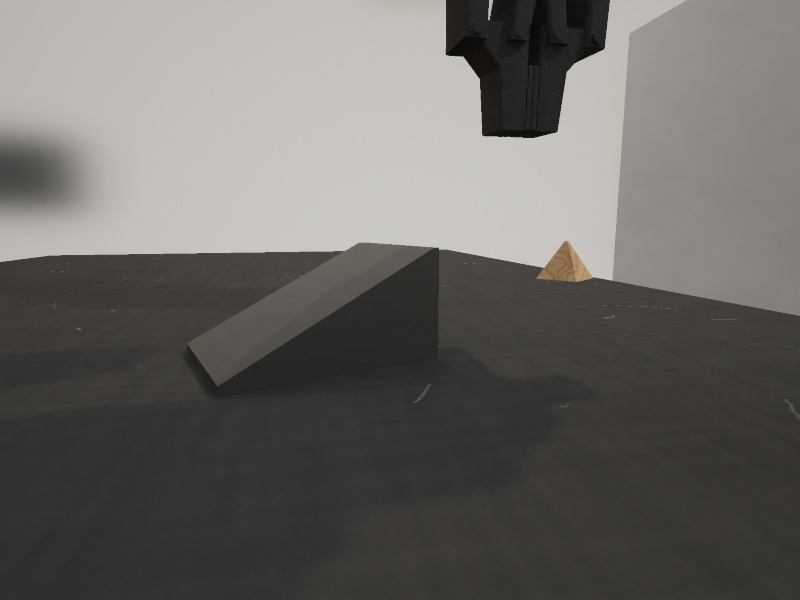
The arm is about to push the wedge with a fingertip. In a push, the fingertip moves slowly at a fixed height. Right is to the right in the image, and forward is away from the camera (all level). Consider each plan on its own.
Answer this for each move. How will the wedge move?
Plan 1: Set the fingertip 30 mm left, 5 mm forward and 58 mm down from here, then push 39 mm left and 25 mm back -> It slides, and turns counterclockwise by about 35° (seen from above).
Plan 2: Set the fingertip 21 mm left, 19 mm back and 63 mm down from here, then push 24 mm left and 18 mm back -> It slides, and turns clockwise by about 30° (seen from above).
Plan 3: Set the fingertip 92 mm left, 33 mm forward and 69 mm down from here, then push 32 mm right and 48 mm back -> It slides, and turns clockwise by about 30° (seen from above).
